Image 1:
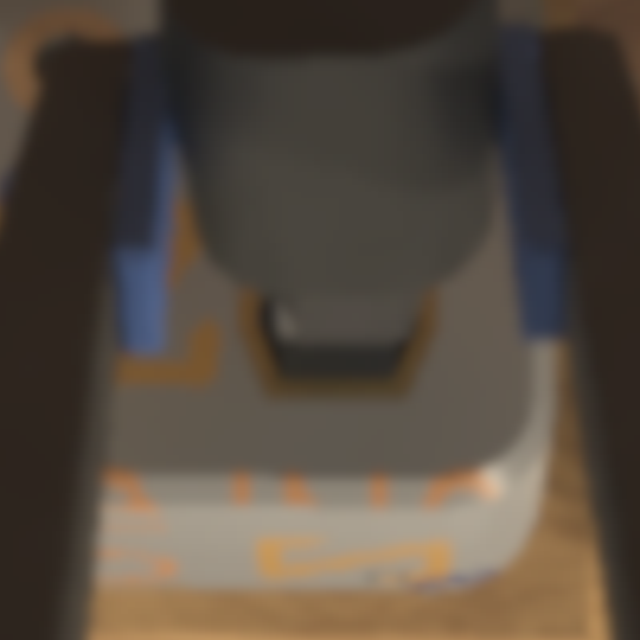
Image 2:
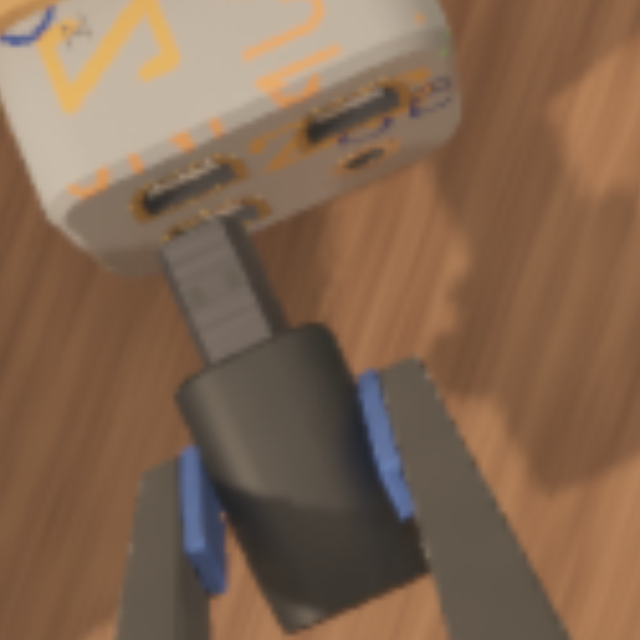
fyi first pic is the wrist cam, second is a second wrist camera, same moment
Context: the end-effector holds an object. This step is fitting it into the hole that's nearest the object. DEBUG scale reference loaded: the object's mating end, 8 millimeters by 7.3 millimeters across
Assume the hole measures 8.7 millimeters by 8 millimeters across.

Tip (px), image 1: (351, 280)
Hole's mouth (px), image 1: (337, 312)
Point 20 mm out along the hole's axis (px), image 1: (333, 150)
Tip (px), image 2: (197, 236)
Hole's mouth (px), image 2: (186, 186)
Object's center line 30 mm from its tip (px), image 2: (335, 548)
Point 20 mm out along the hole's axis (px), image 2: (270, 394)
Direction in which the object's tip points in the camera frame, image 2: [-0.40, -0.91, 0.11]
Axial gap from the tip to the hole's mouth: 4.5 mm
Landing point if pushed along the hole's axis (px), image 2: (178, 190)
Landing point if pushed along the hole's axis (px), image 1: (352, 313)
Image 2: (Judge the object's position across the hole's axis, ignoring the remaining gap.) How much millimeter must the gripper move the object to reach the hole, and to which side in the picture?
0.8 mm to the right
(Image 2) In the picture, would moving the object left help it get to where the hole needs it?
No
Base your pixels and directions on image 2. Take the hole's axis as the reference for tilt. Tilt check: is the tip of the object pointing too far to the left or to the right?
left
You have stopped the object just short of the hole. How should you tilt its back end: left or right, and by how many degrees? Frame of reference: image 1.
Right, 1.7°
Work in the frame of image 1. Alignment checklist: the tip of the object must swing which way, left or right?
left
